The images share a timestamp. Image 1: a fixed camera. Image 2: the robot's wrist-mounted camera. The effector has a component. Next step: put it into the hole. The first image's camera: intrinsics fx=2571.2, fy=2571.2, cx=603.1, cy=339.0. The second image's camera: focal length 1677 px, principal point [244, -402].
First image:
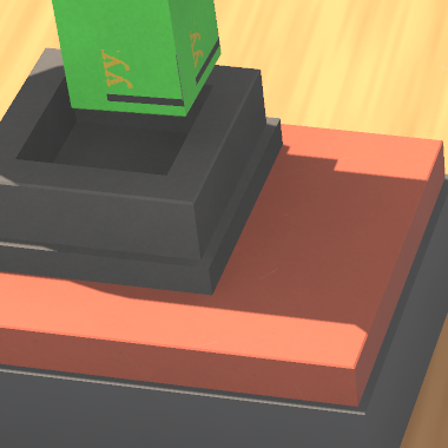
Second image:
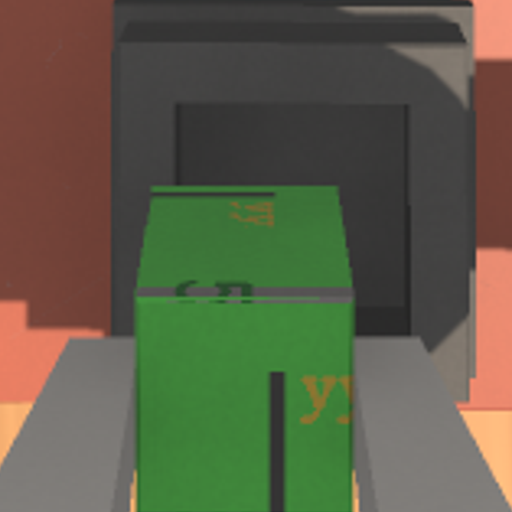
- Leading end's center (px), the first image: [147, 82]
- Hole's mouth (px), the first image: [116, 121]
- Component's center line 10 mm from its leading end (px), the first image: [139, 32]
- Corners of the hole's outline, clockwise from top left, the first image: [68, 70], [213, 85], [166, 175], [15, 159]
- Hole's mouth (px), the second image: [292, 222]
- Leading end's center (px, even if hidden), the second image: [244, 276]
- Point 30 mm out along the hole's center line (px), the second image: [289, 323]
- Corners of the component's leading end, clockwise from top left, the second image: [156, 188], [332, 188], [332, 364], [156, 364]
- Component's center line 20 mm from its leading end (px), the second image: [244, 357]
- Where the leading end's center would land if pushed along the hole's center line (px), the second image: [246, 257]
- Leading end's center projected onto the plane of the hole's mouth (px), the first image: [152, 111]

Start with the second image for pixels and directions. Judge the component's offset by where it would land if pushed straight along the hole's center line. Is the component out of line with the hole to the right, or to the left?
left

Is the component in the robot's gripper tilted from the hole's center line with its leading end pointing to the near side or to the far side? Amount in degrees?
Near side, 2.3 degrees

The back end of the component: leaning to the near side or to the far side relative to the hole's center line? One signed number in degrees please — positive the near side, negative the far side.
-2.3

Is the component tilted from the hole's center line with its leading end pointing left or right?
Left

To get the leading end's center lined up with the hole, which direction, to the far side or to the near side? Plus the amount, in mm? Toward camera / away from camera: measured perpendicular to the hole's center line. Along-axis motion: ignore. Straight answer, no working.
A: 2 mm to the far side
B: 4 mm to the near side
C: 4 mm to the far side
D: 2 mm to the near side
B

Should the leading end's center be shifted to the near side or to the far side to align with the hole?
Near side
